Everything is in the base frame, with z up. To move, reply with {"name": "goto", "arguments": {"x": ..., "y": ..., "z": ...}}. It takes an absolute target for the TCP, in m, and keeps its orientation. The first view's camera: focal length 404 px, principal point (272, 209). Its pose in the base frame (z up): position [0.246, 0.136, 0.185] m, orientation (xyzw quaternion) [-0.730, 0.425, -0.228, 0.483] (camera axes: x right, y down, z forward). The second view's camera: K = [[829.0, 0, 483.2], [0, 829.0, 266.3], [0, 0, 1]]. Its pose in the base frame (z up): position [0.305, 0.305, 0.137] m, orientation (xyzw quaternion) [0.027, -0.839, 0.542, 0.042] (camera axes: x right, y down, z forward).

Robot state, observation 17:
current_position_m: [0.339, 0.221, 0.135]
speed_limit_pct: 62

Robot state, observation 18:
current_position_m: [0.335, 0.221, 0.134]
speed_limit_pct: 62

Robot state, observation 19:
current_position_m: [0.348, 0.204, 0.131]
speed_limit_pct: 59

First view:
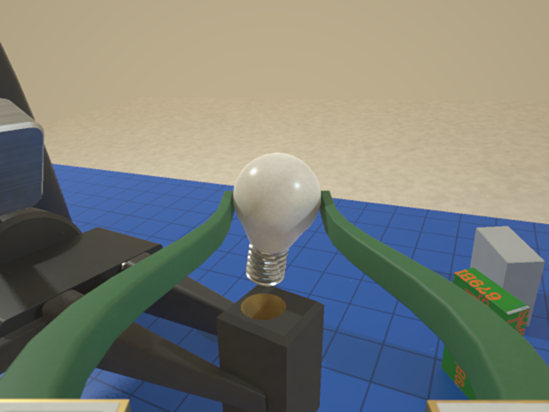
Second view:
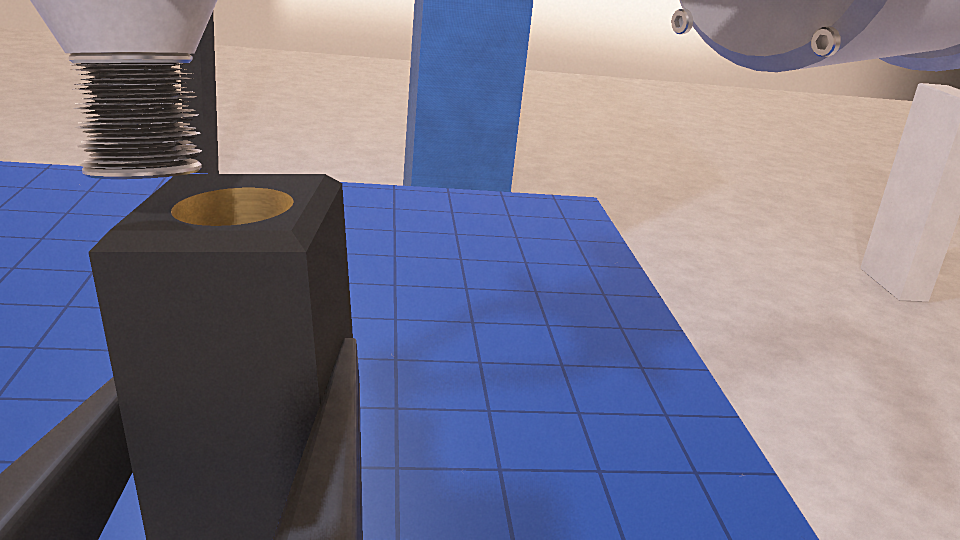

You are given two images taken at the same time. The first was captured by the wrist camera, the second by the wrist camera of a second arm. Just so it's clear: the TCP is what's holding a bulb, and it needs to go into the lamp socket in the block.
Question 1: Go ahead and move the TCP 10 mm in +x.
{"name": "goto", "arguments": {"x": 0.358, "y": 0.204, "z": 0.131}}
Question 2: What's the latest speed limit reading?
59%
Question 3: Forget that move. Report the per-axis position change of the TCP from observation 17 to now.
[0.009, -0.017, -0.004]
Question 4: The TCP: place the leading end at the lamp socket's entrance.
{"name": "goto", "arguments": {"x": 0.339, "y": 0.199, "z": 0.126}}
